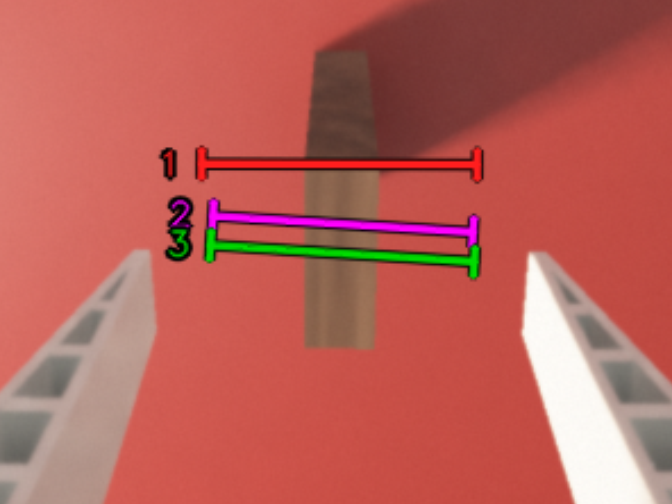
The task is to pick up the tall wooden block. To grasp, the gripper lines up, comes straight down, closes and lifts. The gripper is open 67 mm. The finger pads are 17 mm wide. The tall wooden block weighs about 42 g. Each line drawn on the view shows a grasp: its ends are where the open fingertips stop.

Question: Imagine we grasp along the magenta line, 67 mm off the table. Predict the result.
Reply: It's held firmly, and lifts cleanly.
